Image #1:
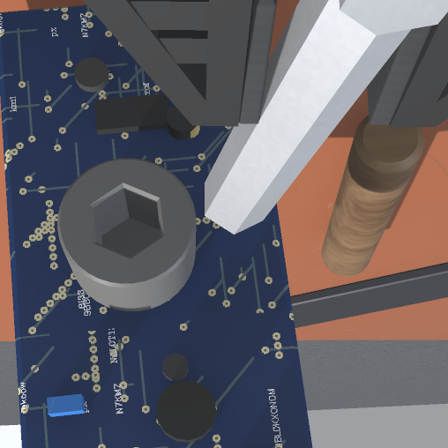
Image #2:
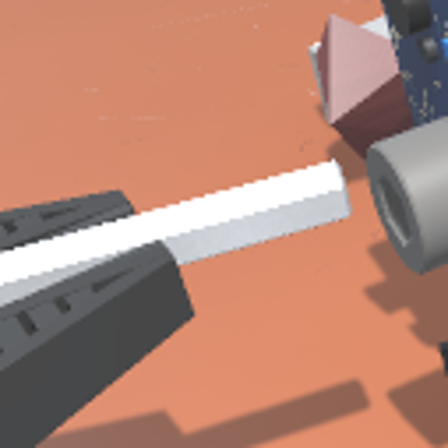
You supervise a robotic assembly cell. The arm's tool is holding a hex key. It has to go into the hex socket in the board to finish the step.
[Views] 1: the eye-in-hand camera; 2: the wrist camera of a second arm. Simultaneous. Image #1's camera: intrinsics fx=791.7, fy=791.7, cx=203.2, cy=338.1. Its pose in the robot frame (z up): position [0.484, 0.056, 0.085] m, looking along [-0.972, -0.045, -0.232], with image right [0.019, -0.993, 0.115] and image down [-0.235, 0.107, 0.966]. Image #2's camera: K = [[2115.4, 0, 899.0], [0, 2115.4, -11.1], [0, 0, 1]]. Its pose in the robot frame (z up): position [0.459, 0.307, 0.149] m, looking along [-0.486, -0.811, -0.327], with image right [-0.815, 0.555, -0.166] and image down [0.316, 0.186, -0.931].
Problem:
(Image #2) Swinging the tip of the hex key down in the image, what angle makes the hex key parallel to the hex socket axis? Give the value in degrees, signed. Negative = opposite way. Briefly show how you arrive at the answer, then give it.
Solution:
Tip at (345, 188)
30 mm back along its center line: (108, 255)
If it were straight, that would be at (117, 275)
The difference has a component of 23.0 px up in the image
At about 7.98 px/mm, that's 23.0 / 7.98 = 2.9 mm
Its back end leans asin(2.9 / 30) = 6° that way, so its tip points down in the image
So: -6
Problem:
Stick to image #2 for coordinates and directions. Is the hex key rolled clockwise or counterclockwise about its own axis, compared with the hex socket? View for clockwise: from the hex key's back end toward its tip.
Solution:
Clockwise
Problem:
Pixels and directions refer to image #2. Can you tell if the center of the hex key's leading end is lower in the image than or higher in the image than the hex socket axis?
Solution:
Higher
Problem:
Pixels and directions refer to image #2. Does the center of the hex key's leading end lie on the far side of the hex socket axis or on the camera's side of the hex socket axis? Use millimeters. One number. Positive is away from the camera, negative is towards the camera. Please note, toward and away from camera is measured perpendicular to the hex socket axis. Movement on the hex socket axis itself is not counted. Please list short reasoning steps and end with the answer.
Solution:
Image #2: tip at (345, 188), hex socket at (394, 210)
Image #1: tip at (232, 203), hex socket at (126, 220)
Let g be the gap along the axis, d the offset away from image #2's camera, and s the offset downward in image #2
s ≈ -5.0 mm
In image #2 it looks 4.8 mm out along the axis: 0.97 g + 0.25 d = 4.8
In image #1 it looks 13.4 mm across the axis (right is positive): 0.96 d - 0.29 s = 13.4
Solving: g = 1.7 mm, d = 12.4 mm
So: 12.4
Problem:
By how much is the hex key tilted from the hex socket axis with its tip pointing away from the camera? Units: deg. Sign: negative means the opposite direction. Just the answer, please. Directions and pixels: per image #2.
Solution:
-10
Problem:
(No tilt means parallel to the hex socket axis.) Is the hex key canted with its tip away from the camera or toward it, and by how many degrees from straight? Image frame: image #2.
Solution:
Tip toward the camera, 10°
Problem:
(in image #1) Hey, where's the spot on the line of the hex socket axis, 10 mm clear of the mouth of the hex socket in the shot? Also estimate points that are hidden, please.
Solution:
(120, 187)
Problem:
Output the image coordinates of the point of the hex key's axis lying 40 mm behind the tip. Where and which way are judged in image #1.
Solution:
(362, 1)
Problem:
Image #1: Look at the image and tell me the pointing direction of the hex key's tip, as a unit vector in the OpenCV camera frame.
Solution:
[-0.22, 0.23, 0.95]
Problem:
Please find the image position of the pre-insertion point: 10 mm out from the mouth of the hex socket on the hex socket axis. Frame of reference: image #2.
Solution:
(319, 240)
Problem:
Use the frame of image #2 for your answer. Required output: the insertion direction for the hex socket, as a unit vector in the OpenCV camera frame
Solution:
[0.82, -0.32, 0.49]
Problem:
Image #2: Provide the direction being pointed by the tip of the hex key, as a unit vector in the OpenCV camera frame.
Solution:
[0.91, -0.25, 0.33]
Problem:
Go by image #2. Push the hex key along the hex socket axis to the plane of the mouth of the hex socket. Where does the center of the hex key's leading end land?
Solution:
(357, 183)
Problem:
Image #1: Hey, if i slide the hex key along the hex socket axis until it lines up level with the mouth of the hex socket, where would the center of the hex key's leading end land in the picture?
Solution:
(231, 209)
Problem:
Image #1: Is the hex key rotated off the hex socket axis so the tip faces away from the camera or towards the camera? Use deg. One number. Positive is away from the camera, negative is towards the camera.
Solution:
0
